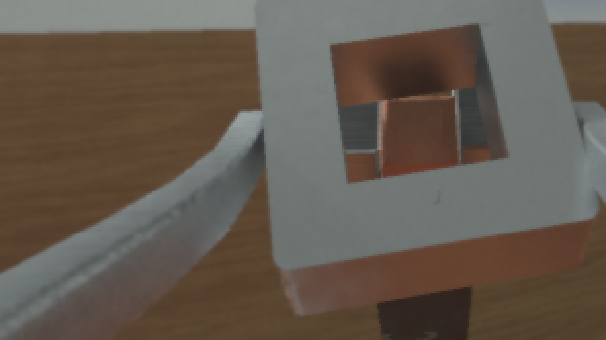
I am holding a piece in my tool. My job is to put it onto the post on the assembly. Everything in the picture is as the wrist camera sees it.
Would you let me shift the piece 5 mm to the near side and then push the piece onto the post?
No. That move goes the wrong way. Roll the piece 8° clockwise, as seen from its back end. Shift the piece 5 mm to the far side. Then slide it straight on.
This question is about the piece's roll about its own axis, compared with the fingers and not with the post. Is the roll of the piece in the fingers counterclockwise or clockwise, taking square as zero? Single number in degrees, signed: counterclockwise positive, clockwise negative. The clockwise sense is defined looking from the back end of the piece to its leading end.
8
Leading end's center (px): (418, 158)
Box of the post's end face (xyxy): [396, 102, 442, 144]
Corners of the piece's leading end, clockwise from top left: (270, 61), (523, 25), (585, 267), (291, 318)
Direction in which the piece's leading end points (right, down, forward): [-0.03, 0.58, 0.81]
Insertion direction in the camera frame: [-0.03, 0.57, 0.82]
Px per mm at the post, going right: 7.5
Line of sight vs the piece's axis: 26°
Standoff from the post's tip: 0 mm
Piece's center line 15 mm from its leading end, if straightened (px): (416, 103)
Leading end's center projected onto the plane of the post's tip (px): (418, 159)
